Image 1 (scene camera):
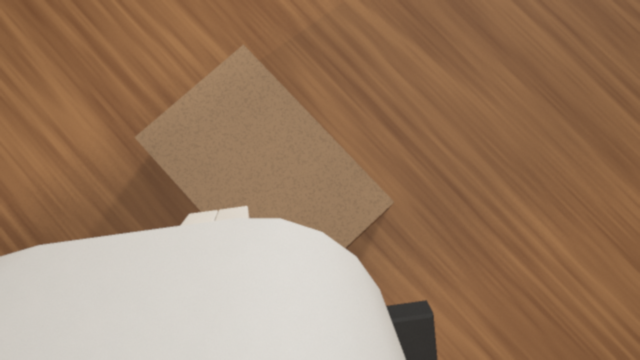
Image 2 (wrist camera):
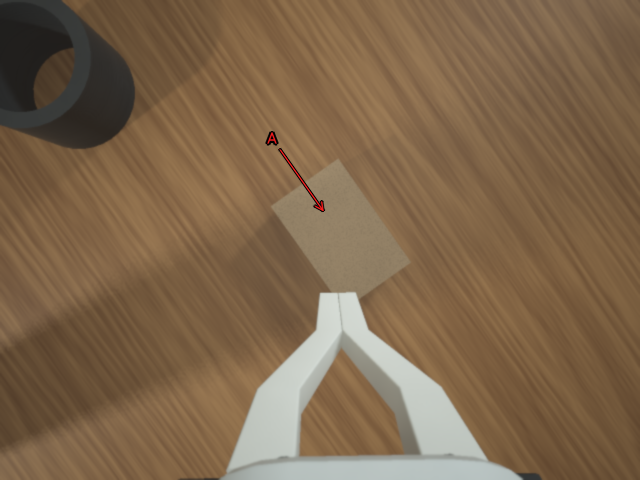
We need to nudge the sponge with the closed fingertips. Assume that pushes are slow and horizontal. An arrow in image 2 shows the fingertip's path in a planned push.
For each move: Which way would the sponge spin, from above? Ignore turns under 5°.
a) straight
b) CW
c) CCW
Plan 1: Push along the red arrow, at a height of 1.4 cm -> a
